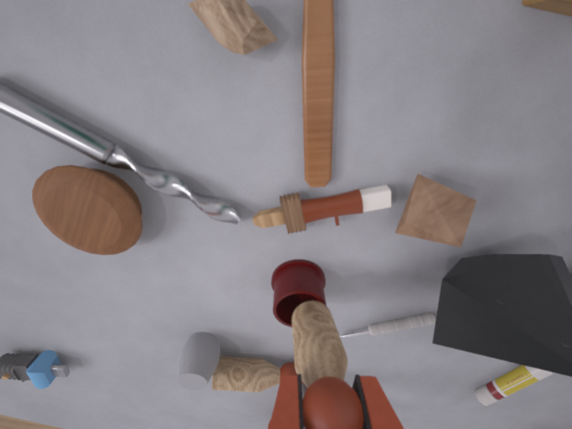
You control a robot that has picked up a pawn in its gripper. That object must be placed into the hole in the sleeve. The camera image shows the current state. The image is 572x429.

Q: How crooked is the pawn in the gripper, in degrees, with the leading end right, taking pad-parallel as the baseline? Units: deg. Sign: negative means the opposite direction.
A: -1

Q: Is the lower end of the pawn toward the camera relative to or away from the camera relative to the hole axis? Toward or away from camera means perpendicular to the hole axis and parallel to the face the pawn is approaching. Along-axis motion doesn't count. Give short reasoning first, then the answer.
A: Leading end at (312, 319), hole at (299, 310)
Gap along the axis ≈ 4.2 mm
Pushed straight in, it lands at (311, 313)
Its miss has a component of 3.3 px away from the camera
Scale that way ≈ 1.23 px/mm
Offset = 3.3 / 1.23 = 2.7 mm
Answer: away

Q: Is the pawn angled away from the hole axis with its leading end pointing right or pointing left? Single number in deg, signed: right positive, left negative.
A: -3

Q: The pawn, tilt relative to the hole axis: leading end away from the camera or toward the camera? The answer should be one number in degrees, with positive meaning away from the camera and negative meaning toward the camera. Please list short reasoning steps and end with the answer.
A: If it were straight, the pawn would be seen about 52° from end-on
It's seen about 30° from end-on
Its tail end leans 52 - 30 = 22° toward the camera, so its leading end points away from the camera
Answer: +22

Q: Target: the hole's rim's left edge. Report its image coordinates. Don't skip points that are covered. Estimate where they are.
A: (276, 311)

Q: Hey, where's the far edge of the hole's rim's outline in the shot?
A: (301, 326)

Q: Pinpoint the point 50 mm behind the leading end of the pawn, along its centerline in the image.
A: (327, 394)

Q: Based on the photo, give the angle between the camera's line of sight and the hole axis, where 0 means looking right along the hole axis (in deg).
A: 50°

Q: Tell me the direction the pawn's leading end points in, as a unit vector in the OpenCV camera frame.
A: [-0.01, -0.12, 0.99]

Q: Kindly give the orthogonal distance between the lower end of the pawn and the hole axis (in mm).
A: 6.8 mm
